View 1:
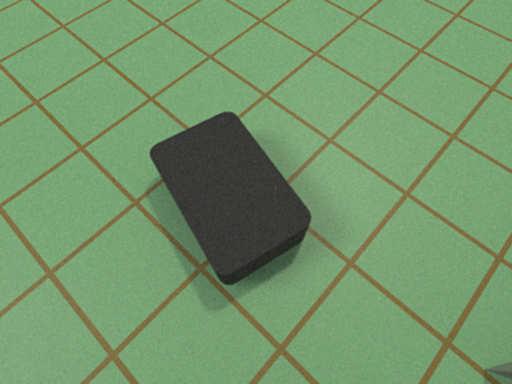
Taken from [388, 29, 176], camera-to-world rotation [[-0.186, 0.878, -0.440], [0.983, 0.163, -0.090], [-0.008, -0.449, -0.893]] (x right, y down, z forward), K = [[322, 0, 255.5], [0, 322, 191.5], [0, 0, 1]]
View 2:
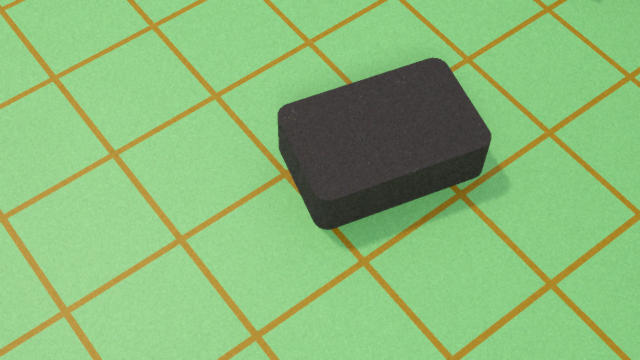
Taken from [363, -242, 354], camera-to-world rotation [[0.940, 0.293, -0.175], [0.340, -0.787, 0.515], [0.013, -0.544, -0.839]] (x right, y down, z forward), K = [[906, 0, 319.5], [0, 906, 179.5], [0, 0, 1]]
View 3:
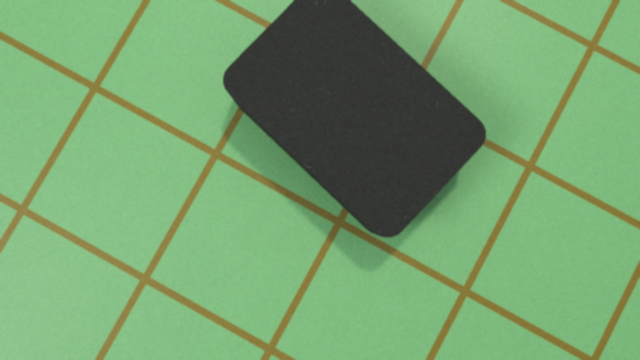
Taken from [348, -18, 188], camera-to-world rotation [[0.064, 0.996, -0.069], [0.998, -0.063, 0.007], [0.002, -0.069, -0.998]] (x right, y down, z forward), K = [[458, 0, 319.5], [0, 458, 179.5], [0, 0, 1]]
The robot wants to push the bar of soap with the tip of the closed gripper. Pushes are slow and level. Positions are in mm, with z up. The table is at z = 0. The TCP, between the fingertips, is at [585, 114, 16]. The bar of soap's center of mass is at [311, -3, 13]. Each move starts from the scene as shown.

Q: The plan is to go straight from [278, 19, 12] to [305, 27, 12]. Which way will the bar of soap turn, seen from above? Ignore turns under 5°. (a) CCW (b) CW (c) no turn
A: b

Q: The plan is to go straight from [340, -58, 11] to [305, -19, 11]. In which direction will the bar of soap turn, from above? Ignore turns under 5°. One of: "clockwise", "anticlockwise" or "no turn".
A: clockwise

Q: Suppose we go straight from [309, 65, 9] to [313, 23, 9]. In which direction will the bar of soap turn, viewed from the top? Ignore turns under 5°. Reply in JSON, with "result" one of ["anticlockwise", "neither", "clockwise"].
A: {"result": "clockwise"}

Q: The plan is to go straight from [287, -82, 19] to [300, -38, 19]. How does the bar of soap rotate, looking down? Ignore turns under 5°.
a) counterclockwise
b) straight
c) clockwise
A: b

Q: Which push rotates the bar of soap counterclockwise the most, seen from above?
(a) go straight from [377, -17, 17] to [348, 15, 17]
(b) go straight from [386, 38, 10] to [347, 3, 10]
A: (a)
